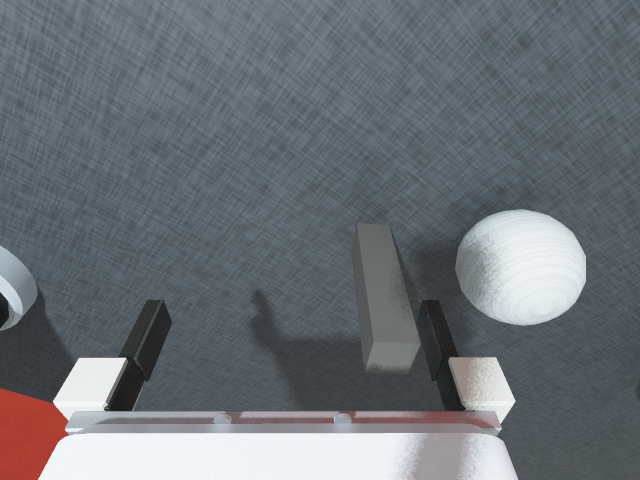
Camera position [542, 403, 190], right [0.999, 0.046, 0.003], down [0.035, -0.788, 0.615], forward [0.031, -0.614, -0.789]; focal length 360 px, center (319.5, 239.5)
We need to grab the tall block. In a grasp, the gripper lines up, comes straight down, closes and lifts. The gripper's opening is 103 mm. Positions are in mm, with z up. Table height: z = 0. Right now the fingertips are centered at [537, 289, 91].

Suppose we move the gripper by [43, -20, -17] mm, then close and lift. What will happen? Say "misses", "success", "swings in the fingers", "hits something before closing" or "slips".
success

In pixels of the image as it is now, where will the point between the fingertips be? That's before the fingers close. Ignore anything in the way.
[383, 313]

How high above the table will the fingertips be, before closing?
74 mm

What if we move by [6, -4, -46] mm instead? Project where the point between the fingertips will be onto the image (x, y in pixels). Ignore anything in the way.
[310, 248]

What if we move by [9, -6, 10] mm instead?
[314, 341]
